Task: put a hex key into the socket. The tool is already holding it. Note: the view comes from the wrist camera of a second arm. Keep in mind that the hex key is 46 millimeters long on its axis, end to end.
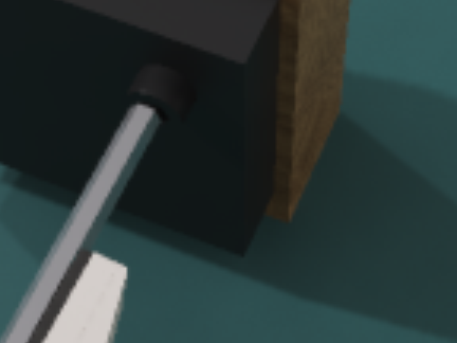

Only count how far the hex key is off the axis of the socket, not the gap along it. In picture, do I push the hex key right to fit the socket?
Yes
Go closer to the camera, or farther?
Farther.
